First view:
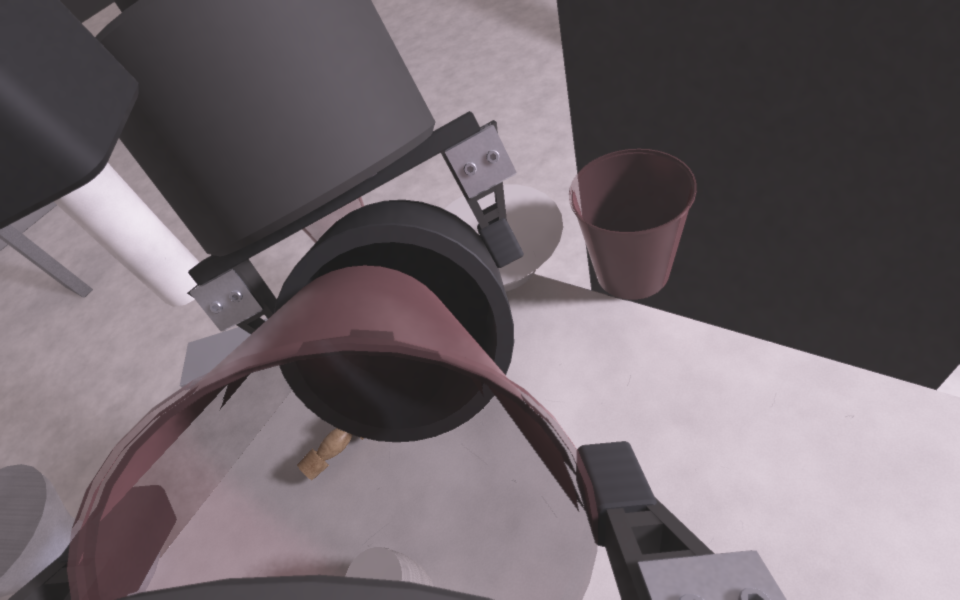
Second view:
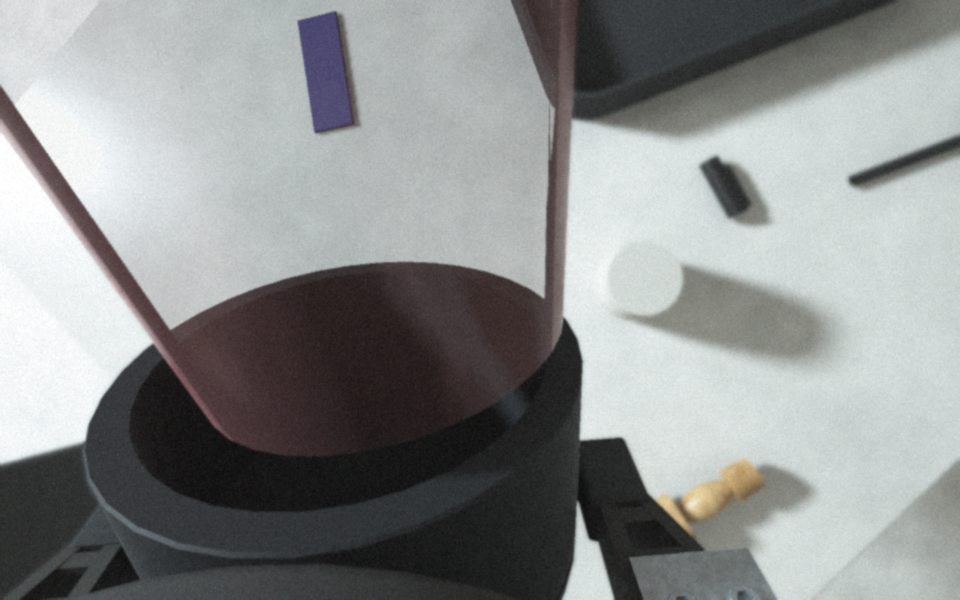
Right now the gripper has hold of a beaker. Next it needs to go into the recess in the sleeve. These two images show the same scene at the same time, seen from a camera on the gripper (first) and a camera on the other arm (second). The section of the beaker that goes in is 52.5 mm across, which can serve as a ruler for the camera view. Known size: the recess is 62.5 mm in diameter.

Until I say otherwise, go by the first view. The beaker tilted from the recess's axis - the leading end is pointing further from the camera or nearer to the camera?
further
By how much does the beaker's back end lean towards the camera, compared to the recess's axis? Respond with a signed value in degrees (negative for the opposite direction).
3.0
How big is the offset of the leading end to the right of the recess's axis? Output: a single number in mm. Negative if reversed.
-7.2
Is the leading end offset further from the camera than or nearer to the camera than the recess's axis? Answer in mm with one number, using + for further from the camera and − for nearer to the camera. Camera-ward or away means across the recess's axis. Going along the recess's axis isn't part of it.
2.6
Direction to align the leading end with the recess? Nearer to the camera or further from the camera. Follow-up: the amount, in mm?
nearer, 2.6 mm
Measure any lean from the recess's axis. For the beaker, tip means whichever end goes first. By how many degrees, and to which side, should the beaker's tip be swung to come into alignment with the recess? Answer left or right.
6.1 degrees, right
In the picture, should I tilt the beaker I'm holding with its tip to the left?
No
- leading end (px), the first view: (367, 351)
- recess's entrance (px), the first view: (395, 341)
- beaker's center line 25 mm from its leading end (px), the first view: (365, 392)
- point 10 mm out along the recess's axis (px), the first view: (391, 356)
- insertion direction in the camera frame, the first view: [-0.06, -0.35, 0.93]
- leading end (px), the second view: (387, 332)
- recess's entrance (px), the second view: (350, 353)
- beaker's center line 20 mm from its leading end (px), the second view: (352, 204)
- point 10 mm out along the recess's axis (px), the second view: (339, 298)
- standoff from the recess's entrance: 5.2 mm
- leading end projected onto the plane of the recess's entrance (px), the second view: (392, 361)
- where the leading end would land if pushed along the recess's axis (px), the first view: (369, 343)
